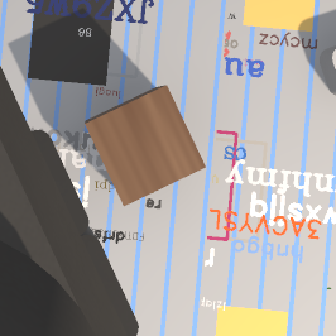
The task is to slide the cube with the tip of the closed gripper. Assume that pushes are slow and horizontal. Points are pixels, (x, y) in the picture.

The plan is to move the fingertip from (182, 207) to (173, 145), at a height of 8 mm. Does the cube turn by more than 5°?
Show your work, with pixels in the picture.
In the picture, it goes mostly up.
The center of mass is at (140, 142).
The push's line passes right of the center of mass.
Pushing up, right of the center of mass, turns it counterclockwise.
Answer: Yes
